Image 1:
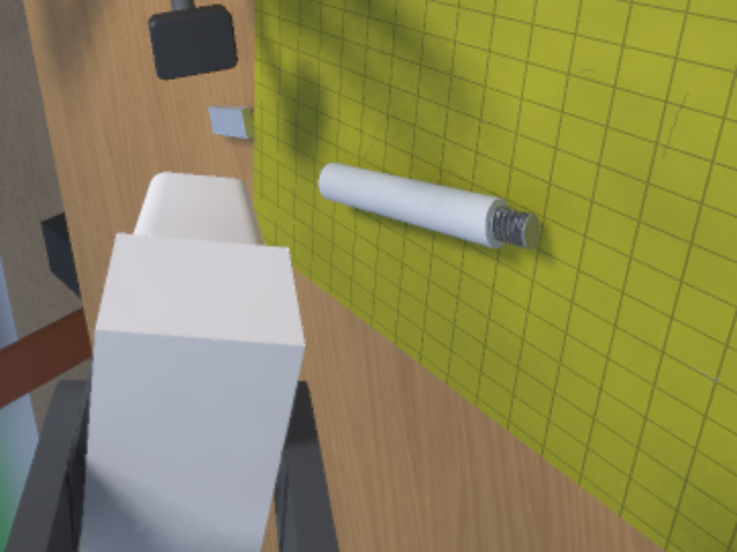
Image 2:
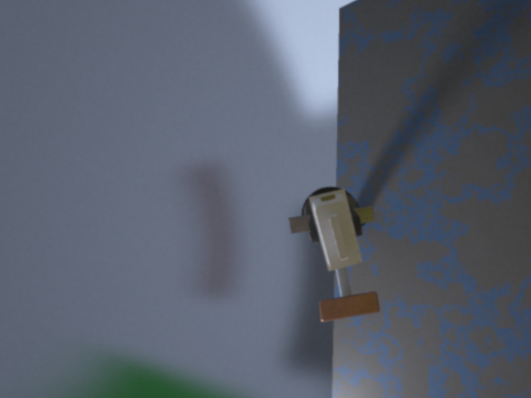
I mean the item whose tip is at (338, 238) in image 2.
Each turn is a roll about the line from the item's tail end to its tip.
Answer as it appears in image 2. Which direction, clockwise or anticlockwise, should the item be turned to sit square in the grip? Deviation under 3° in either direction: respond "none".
clockwise

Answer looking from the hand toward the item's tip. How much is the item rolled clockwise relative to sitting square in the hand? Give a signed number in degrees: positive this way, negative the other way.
6
